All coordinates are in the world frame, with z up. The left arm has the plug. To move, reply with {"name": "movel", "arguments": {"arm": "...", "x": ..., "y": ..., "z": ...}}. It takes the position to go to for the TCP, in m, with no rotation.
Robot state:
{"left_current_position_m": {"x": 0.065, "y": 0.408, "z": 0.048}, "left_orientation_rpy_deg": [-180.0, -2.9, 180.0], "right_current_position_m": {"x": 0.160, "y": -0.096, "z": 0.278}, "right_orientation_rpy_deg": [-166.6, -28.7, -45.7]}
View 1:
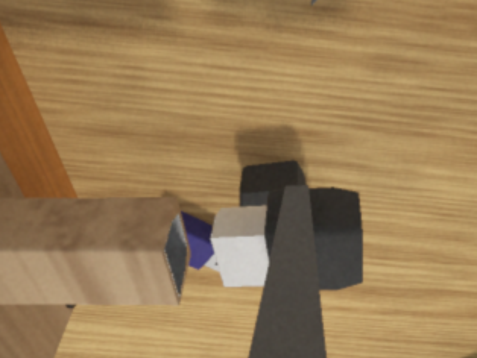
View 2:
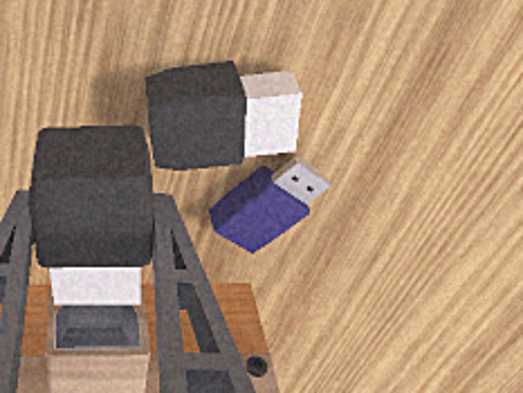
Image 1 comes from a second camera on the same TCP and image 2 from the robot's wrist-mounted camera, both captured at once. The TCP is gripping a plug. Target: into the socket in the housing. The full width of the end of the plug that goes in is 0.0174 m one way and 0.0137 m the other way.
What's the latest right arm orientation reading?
[-166.6, -28.7, -45.7]

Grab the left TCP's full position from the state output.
{"x": 0.065, "y": 0.408, "z": 0.048}

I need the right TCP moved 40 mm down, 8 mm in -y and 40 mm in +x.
{"name": "movel", "arguments": {"arm": "right", "x": 0.200, "y": -0.104, "z": 0.238}}
